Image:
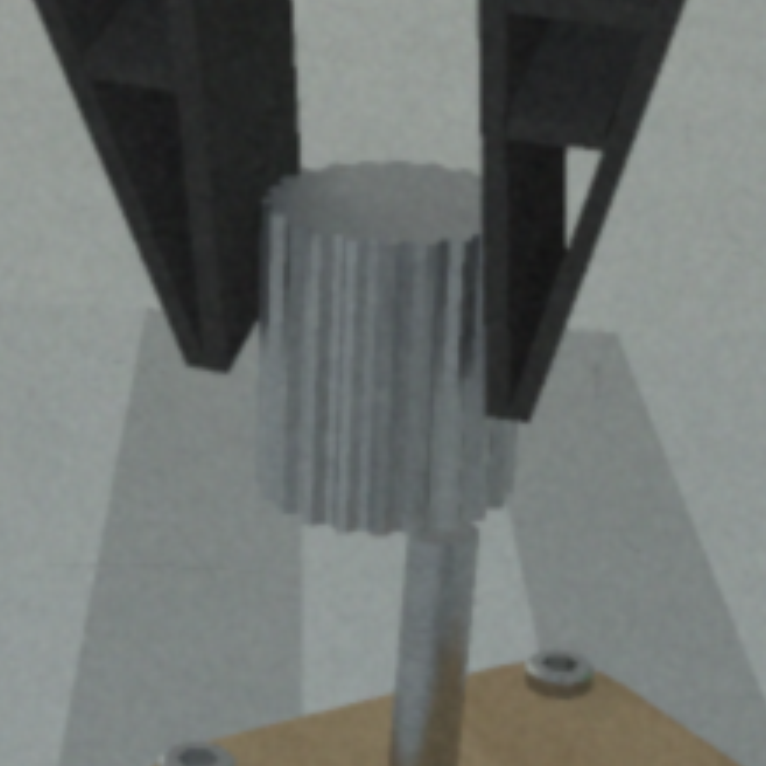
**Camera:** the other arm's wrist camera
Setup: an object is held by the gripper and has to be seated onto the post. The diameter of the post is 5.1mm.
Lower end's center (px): (385, 478)
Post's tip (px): (443, 529)
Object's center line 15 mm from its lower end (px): (393, 275)
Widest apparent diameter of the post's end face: 72 px
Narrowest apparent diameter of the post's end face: 29 px
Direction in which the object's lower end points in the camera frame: [-0.06, 0.97, 0.23]
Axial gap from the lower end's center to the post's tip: 4.4 mm
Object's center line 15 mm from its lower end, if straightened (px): (402, 272)
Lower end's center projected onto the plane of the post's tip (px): (380, 536)
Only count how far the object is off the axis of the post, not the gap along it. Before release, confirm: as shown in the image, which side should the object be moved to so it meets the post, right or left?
Right
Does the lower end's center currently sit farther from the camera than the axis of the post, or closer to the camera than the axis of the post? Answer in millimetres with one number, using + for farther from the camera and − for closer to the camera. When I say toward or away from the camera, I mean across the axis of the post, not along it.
-2.0
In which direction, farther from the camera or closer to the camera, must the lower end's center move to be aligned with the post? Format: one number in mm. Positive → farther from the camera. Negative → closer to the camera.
2.0
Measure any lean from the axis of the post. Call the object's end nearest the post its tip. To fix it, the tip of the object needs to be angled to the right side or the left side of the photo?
It needs to be angled to the left side.
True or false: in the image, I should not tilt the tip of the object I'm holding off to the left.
False
